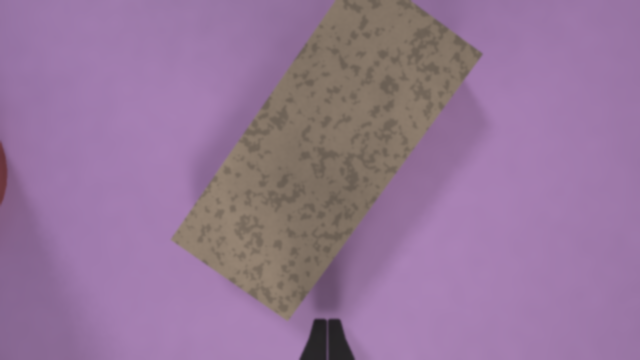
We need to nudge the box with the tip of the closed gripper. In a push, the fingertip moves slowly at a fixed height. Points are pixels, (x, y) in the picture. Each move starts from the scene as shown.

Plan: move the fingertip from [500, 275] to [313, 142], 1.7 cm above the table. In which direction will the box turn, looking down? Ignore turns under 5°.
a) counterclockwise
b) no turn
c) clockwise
b

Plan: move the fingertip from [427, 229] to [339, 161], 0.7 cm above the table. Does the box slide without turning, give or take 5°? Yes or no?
Yes
